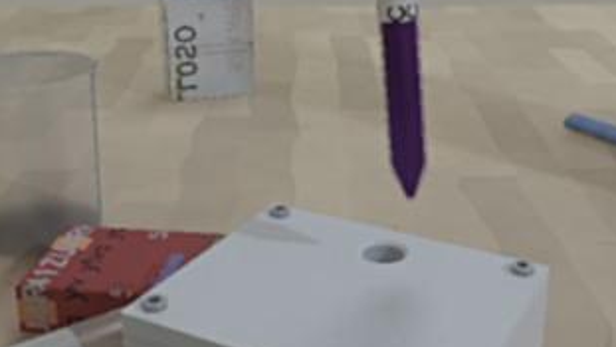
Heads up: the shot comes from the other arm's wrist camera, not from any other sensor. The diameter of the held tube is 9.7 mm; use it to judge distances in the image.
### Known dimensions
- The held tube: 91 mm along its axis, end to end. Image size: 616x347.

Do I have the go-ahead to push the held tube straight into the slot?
Not yet. Swing the held tube's top 5.5 degrees right, pivoting on its lower end. Shift the held tube 7 mm left and 7 mm away from the camera. Then push it straight in.
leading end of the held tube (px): x=410, y=198
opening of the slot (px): x=383, y=251
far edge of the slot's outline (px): x=383, y=241
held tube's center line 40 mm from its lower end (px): x=399, y=41
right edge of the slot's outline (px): x=405, y=252
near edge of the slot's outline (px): x=382, y=261
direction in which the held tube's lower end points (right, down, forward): [0.09, 0.96, 0.28]
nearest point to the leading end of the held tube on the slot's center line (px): x=384, y=186
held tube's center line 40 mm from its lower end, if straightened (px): x=416, y=42
